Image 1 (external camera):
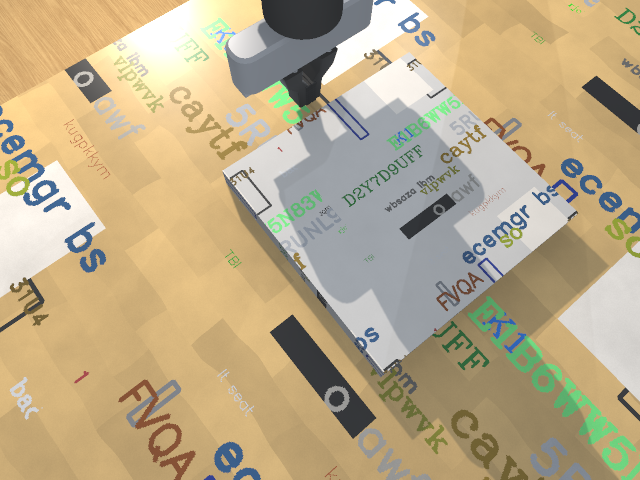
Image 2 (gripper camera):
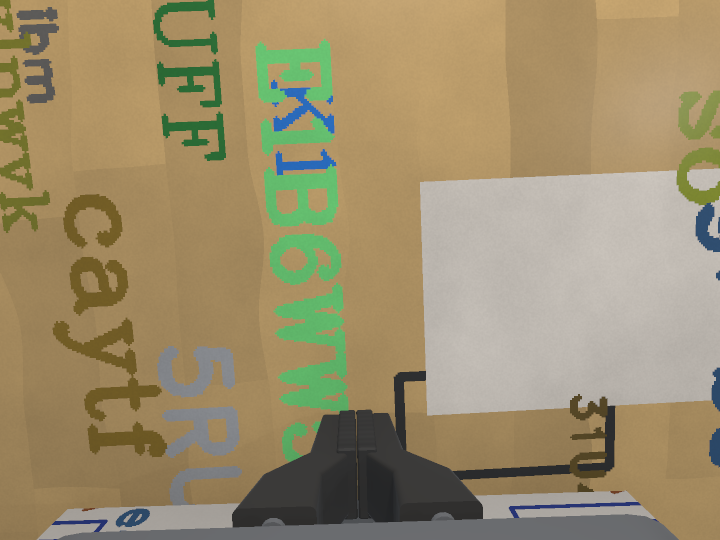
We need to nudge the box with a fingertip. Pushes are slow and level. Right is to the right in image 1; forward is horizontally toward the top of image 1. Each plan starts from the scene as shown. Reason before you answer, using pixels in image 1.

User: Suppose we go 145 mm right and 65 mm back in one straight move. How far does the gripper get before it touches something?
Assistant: Path of the gripper's tip: (304, 95) to (473, 159)
Height above the table: 9 mm to 9 mm
After 19 mm, a finger hits the box at (336, 98).
Answer: About 19 mm

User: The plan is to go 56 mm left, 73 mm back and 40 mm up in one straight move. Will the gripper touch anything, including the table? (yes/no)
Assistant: Path of the gripper's tip: (304, 95) to (229, 139)
Height above the table: 9 mm to 49 mm
Nothing is in the way.
Answer: no

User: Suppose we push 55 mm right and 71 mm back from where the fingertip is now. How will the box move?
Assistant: Center of mass: (396, 197)
Path: (304, 95) to (368, 164)
Looking along the push, its line passes 3 mm left of the center of mass.
That leaves almost no lever to turn it.
Answer: It slides along with almost no turn.
